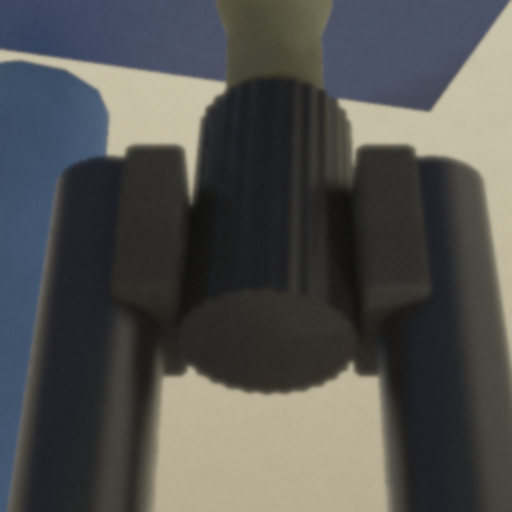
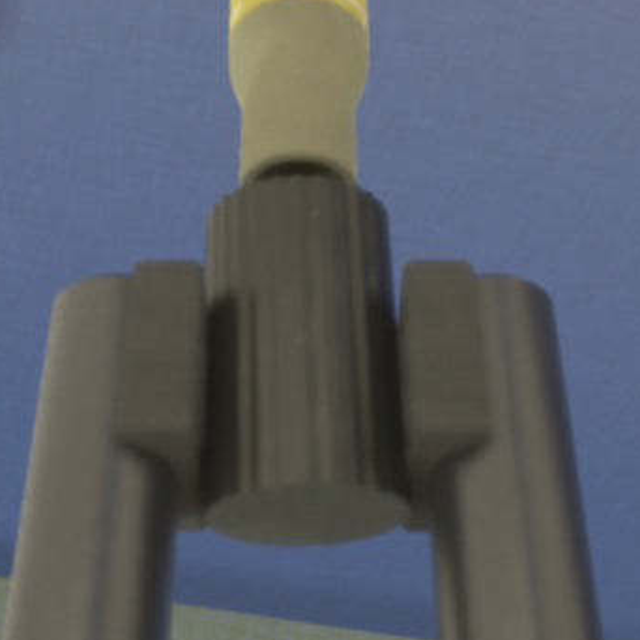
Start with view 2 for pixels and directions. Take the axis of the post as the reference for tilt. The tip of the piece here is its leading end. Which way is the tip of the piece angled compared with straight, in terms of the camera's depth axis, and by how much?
Toward the camera, 7.9°

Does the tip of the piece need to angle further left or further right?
Further right

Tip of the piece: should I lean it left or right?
Right.
